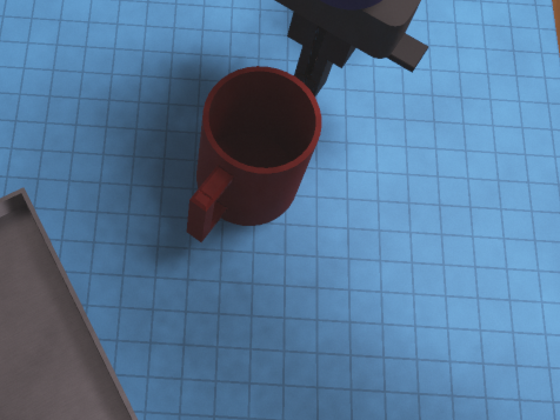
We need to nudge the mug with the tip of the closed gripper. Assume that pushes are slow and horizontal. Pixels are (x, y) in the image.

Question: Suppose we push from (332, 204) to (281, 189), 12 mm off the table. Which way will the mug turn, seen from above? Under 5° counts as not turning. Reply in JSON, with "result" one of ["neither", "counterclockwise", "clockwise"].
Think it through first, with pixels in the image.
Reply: In the image, it goes mostly left.
The center of mass is at (247, 161). Projected to the push's height, it's at (243, 177).
The push's line passes through the center of mass.
Pushing left, through the center of mass, slides it with almost no turn.
Answer: {"result": "neither"}
